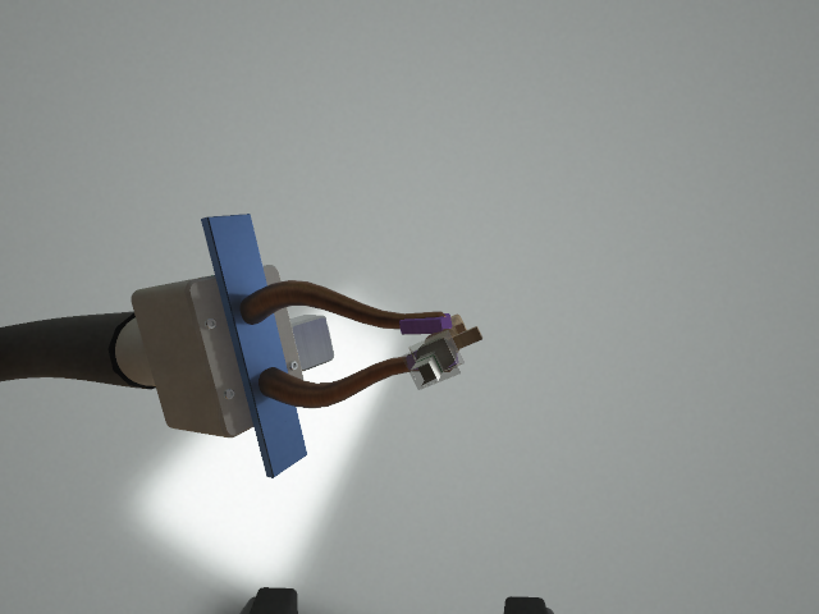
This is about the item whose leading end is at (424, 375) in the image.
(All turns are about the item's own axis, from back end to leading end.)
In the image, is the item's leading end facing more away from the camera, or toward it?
toward

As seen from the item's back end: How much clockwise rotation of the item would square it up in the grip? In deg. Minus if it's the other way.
-16

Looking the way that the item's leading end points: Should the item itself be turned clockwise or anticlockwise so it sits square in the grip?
anticlockwise
